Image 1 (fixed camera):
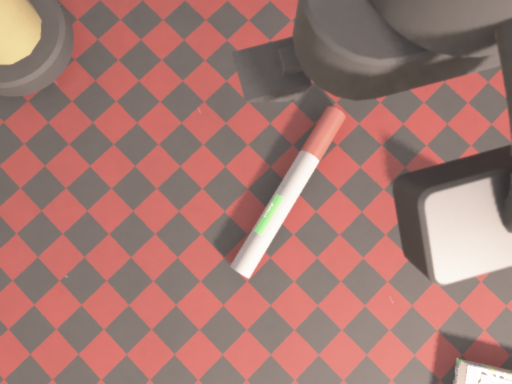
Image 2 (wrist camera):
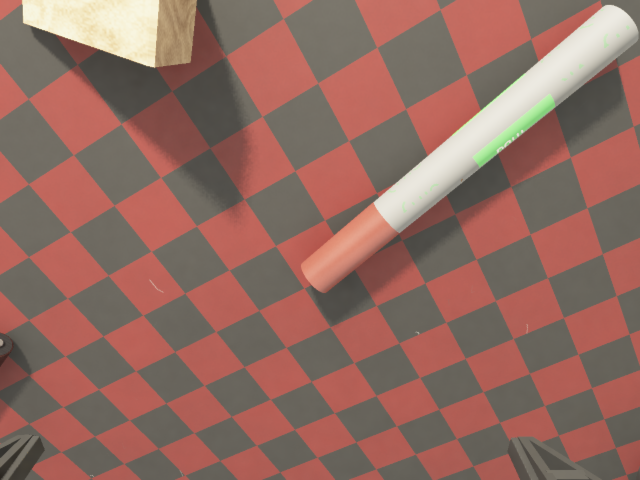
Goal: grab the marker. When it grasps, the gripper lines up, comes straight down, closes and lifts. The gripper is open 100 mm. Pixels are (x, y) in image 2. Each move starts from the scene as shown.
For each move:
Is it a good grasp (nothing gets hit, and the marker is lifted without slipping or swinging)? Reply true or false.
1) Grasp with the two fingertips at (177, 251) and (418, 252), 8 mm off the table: false
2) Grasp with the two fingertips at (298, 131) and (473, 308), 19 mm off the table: false
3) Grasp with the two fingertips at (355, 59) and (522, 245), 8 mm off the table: true
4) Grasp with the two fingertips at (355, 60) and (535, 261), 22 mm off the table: false
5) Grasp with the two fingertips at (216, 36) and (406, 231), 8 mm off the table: false
